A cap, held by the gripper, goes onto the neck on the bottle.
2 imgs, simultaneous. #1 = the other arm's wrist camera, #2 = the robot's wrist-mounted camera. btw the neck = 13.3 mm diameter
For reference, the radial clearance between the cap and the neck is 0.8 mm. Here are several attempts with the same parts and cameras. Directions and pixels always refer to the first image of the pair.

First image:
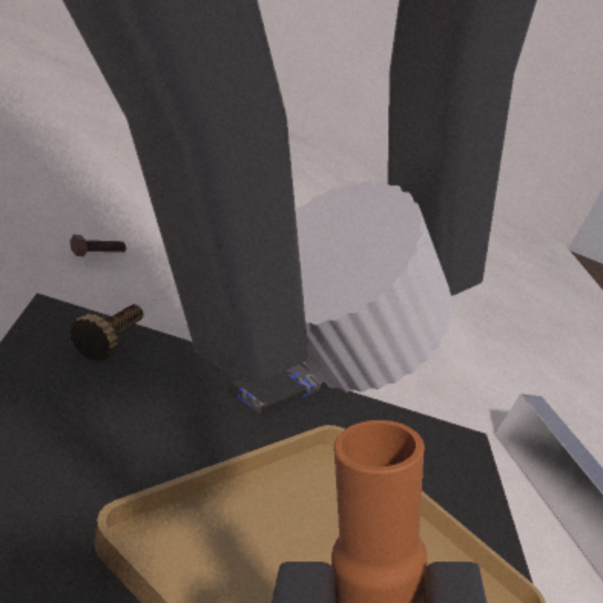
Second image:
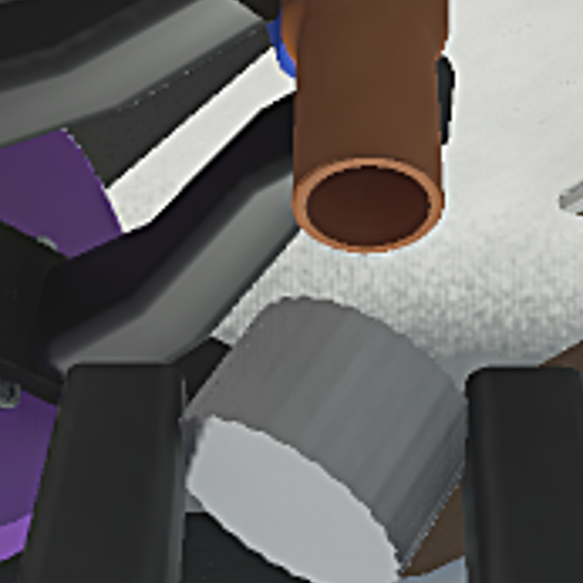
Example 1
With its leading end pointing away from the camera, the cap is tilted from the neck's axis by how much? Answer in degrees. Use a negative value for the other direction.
23
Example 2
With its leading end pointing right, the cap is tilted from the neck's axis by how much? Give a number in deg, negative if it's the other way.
21
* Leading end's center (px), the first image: (375, 324)
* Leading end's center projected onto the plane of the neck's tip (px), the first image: (375, 445)

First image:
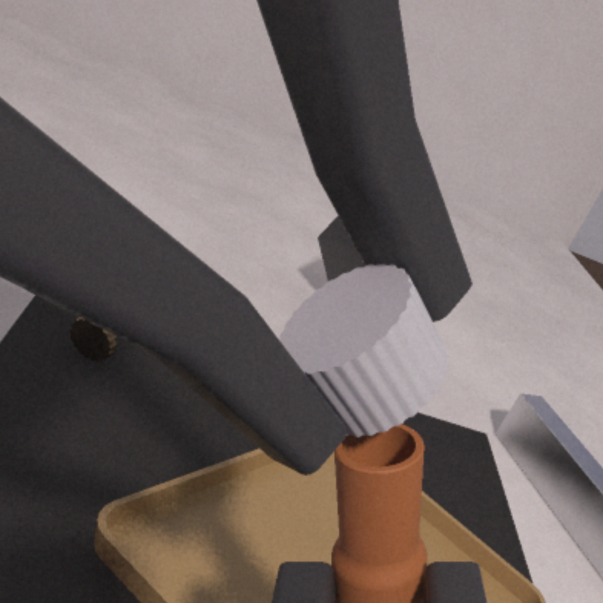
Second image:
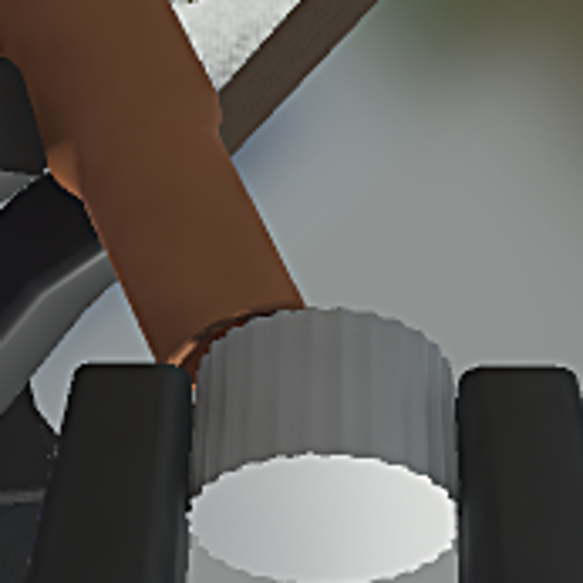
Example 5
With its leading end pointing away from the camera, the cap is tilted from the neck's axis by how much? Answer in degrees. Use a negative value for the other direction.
11
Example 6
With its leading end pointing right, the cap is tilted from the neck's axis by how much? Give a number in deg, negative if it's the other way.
26
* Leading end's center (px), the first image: (383, 382)
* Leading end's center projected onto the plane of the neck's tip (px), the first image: (383, 422)

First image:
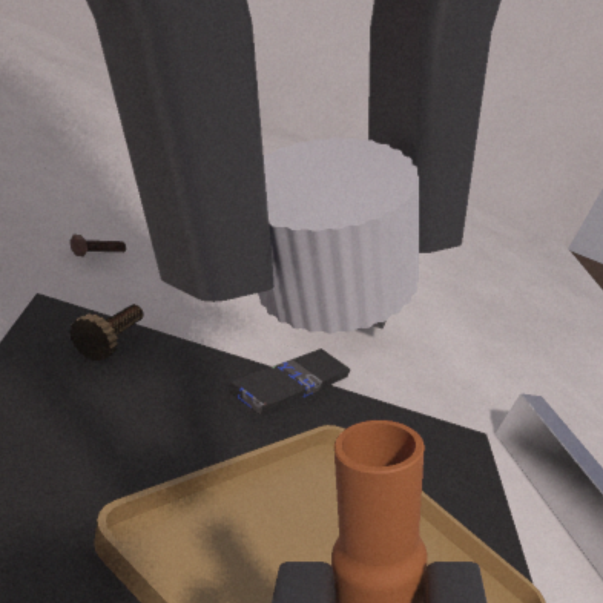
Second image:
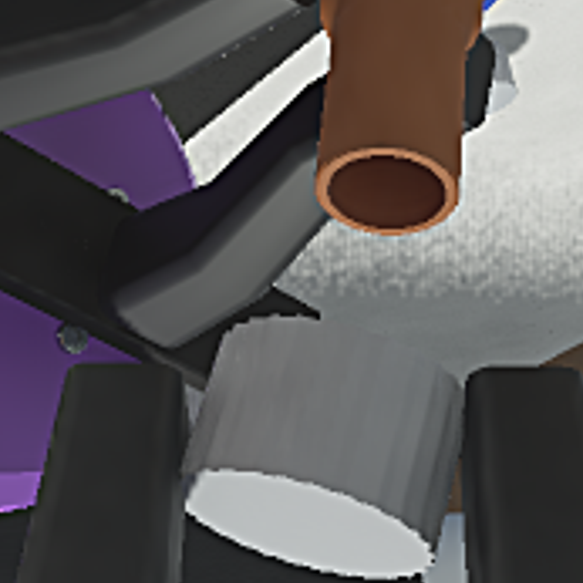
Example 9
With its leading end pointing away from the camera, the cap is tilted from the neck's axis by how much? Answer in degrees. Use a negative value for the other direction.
12
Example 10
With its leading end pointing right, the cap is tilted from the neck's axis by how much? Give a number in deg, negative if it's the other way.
3
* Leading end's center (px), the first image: (338, 281)
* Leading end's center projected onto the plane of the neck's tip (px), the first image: (345, 434)

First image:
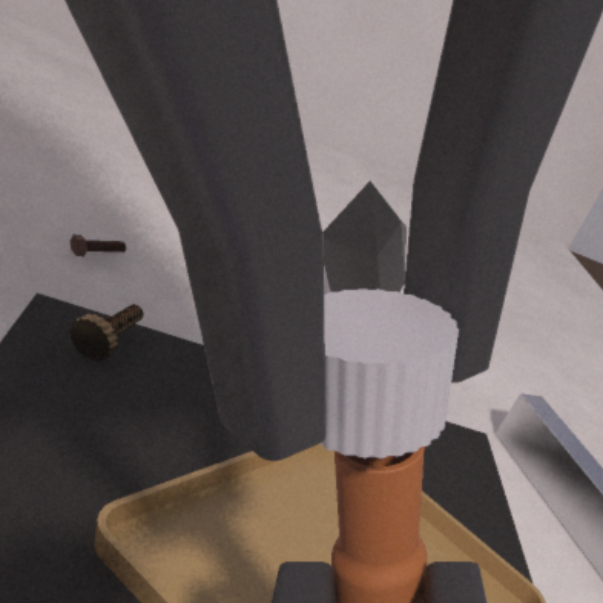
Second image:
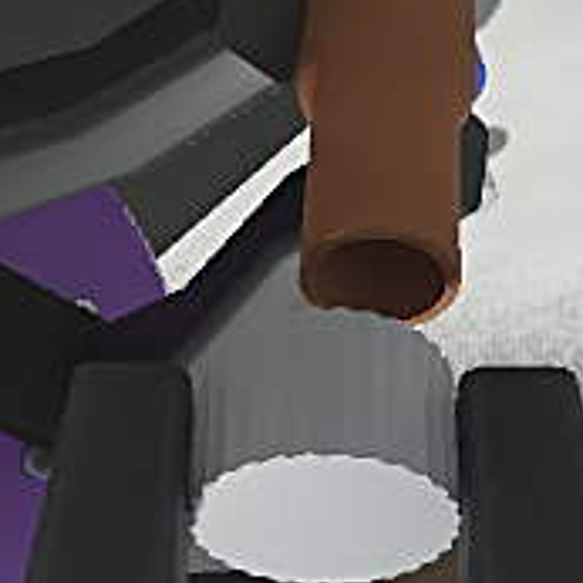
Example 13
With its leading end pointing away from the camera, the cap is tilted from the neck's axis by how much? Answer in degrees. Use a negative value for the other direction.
0
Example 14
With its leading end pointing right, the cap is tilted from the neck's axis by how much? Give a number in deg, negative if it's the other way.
-3
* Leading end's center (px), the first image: (369, 412)
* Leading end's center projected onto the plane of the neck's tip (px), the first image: (370, 463)

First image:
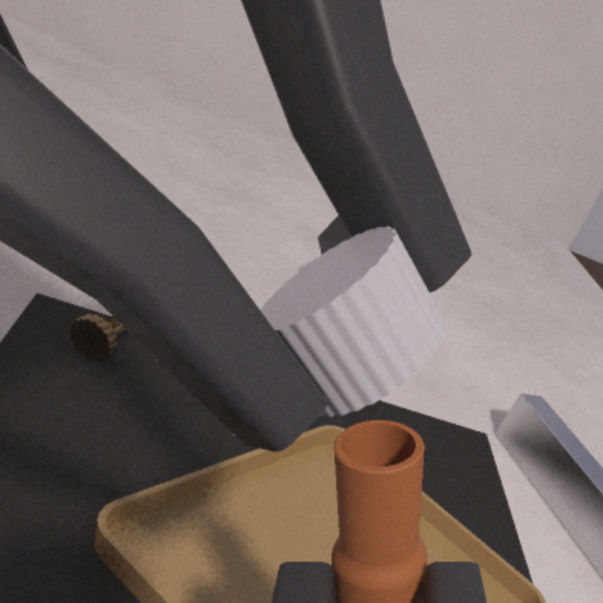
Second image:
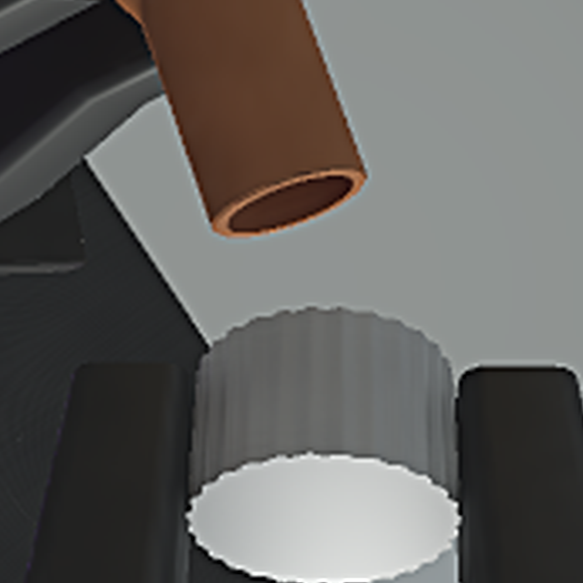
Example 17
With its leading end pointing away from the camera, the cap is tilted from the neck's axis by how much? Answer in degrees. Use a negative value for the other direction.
-3
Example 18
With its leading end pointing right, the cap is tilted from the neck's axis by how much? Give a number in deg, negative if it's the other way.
31
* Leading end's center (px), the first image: (375, 363)
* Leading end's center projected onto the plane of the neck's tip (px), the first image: (376, 454)
